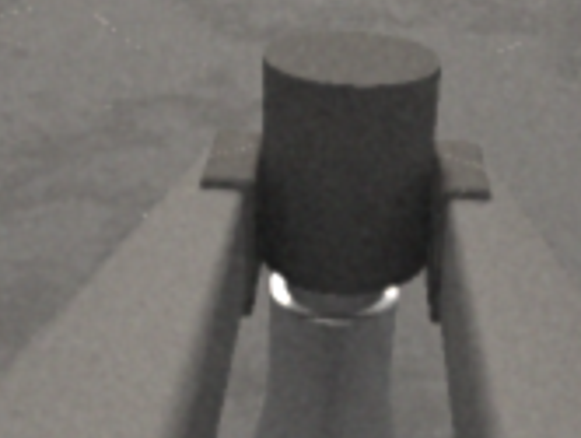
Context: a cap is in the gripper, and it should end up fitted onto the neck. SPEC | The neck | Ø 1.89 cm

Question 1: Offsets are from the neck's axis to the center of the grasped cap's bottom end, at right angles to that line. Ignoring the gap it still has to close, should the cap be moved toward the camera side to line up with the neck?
No
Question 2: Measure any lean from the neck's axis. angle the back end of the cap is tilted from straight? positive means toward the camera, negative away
-6°
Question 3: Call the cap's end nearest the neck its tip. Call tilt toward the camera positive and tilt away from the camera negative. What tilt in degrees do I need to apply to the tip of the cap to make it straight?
-6°
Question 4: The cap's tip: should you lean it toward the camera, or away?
away
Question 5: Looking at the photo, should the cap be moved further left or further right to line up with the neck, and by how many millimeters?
Further left, 1.1 mm
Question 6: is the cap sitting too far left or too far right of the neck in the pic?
too far right
